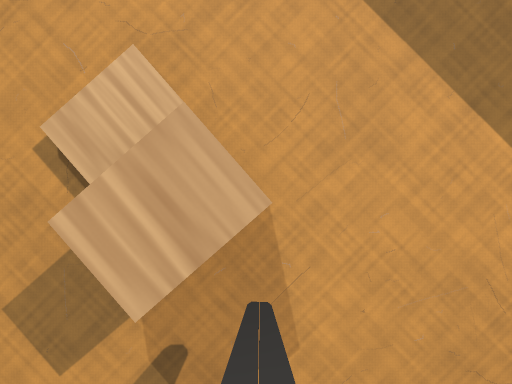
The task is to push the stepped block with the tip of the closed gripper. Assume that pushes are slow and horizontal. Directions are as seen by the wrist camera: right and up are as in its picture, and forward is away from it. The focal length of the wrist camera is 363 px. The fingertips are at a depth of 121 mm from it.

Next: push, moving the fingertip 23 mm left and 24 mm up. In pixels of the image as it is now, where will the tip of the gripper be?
(189, 233)

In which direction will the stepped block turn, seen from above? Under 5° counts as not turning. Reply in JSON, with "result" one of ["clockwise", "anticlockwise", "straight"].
{"result": "straight"}

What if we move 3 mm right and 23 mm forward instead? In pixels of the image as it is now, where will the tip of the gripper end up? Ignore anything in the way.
(267, 288)

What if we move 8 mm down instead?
(259, 329)

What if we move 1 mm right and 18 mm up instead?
(261, 252)

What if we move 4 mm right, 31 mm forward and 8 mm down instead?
(268, 303)
